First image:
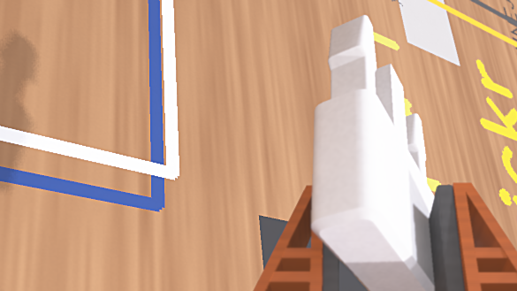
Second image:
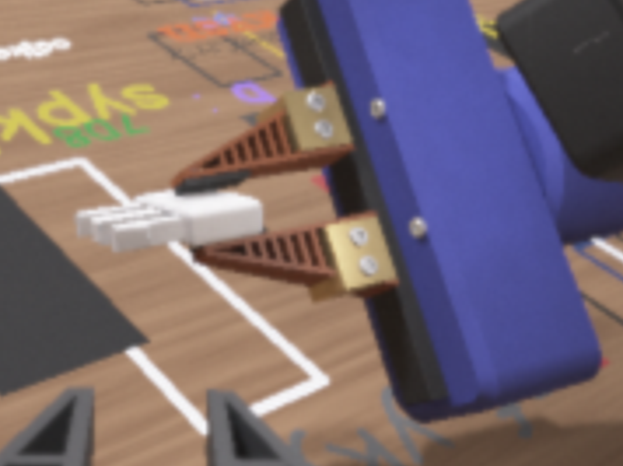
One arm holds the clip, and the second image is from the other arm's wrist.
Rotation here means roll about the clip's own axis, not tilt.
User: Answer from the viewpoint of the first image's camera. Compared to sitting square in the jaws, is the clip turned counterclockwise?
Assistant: yes
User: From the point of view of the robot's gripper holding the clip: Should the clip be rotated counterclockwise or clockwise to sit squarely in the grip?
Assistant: clockwise
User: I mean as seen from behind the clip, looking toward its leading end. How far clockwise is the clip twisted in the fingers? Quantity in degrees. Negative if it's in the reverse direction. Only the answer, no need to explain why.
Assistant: -25
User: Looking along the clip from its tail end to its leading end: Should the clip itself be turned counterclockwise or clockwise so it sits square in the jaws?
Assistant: clockwise
